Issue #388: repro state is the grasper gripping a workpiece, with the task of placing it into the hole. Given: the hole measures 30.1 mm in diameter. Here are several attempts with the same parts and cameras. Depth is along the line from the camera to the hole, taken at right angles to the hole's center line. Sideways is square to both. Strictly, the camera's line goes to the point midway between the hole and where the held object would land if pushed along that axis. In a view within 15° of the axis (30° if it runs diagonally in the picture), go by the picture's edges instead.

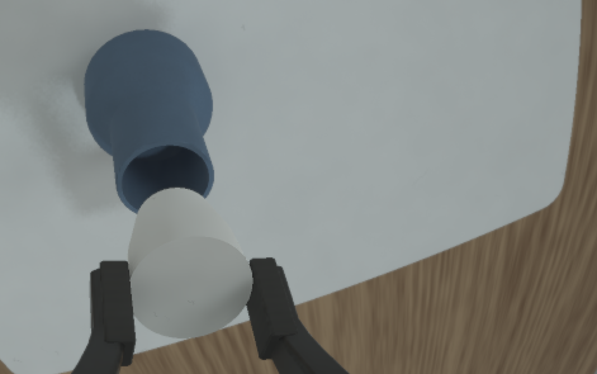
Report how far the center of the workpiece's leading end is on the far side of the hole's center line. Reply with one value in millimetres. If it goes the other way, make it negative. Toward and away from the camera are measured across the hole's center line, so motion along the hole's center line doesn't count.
-8.7
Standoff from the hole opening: 30.2 mm

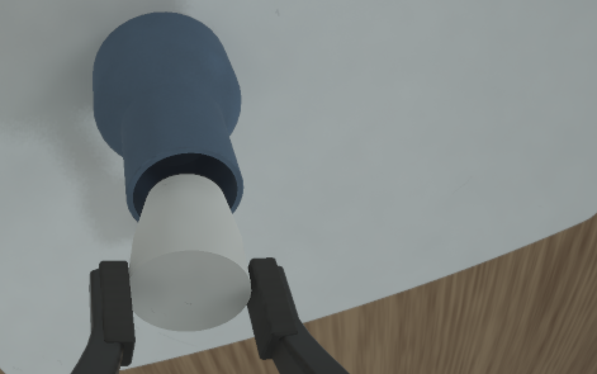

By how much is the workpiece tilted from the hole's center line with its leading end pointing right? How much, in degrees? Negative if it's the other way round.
5

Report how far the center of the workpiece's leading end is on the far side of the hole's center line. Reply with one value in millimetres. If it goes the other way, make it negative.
2.4

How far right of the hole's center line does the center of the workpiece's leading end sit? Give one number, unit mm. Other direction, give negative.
-0.5
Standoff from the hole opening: 1.5 mm

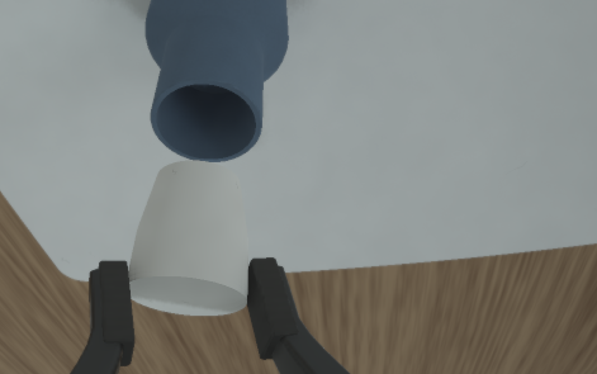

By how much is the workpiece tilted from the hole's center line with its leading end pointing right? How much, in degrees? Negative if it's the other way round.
-3

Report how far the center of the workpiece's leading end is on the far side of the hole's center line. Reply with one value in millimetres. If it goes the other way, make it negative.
-0.1

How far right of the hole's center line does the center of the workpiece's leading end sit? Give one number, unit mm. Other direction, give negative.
0.2
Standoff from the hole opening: 23.6 mm

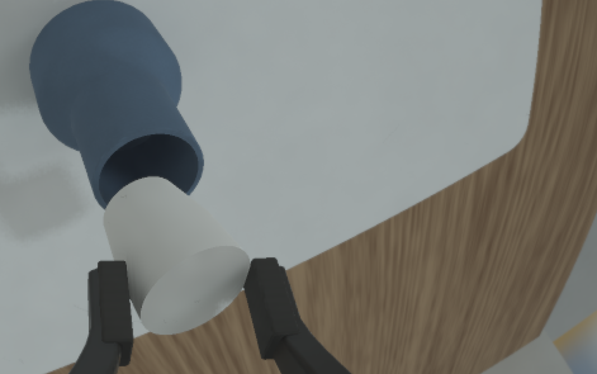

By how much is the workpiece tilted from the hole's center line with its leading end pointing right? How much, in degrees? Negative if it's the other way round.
-10

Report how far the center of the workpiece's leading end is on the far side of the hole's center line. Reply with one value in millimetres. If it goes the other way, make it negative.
1.9

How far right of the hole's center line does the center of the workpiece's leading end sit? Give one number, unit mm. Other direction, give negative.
-6.0
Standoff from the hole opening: 8.9 mm

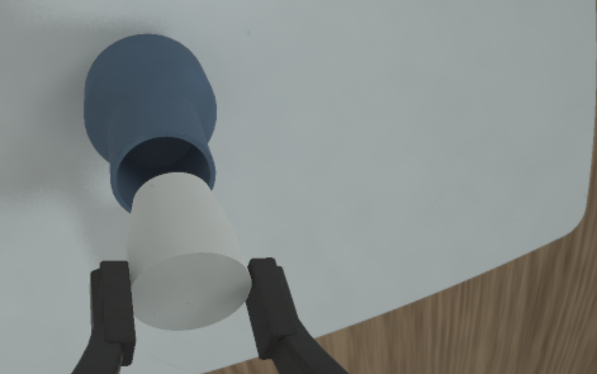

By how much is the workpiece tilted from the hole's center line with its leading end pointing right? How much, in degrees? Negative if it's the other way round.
0

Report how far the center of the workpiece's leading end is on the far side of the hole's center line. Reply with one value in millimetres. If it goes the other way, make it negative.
-4.5

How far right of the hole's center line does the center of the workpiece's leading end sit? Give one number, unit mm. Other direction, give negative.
1.2
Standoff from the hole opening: 20.8 mm

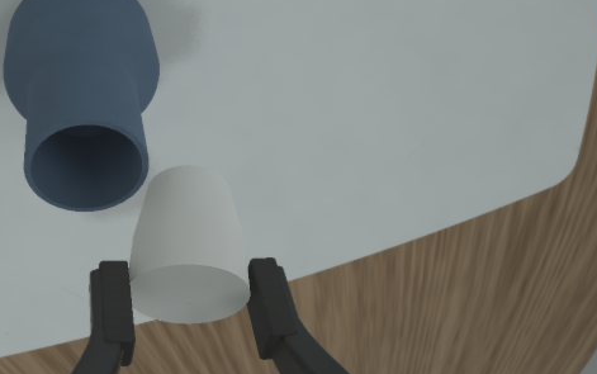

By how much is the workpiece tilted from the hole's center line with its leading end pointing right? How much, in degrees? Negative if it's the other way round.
9

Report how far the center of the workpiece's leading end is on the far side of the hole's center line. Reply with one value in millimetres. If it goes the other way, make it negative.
11.6

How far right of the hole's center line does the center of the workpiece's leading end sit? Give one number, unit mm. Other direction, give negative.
26.7
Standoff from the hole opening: 2.3 mm

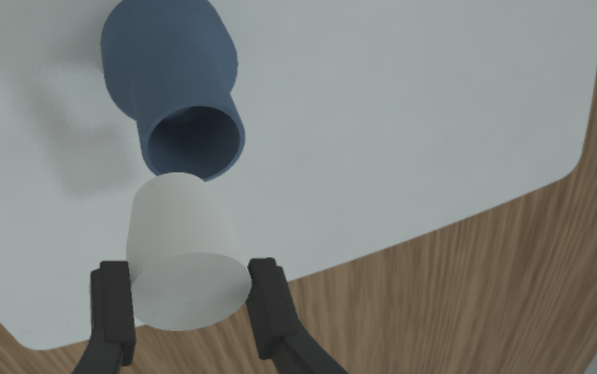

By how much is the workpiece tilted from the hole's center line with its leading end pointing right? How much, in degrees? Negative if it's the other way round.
0

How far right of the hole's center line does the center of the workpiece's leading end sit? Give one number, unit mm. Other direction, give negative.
-10.5
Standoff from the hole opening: 25.7 mm

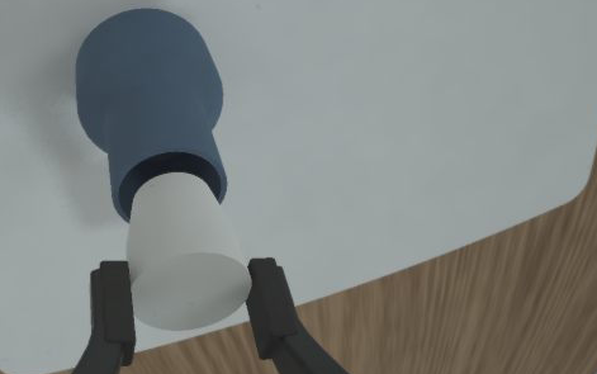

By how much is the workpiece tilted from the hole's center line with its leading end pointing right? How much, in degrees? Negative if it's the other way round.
0

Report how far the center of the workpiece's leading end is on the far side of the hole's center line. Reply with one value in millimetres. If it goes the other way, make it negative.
0.0

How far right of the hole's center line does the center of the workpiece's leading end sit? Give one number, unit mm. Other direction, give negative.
0.0
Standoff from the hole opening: 4.3 mm
